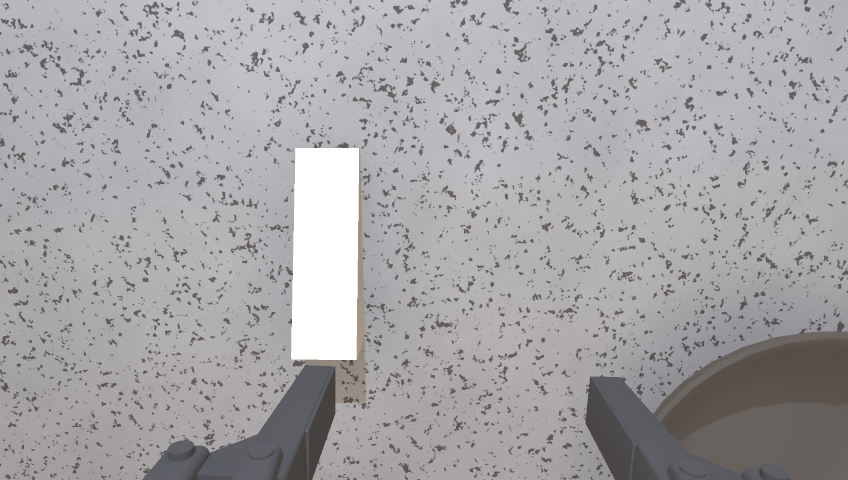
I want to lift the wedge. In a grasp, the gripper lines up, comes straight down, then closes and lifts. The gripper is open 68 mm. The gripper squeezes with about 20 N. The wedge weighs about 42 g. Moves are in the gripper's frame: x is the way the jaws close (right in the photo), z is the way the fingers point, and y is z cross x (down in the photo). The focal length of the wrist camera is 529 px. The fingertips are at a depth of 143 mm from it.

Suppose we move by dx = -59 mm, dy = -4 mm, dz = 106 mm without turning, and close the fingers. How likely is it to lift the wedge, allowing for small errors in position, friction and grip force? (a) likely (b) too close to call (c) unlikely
b

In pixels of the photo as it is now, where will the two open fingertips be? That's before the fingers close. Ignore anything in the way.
[251, 268] and [396, 274]

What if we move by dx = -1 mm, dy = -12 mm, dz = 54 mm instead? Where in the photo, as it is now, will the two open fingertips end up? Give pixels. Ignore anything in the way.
[359, 288] and [545, 295]

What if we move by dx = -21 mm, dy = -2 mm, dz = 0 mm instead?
[259, 379] and [510, 389]
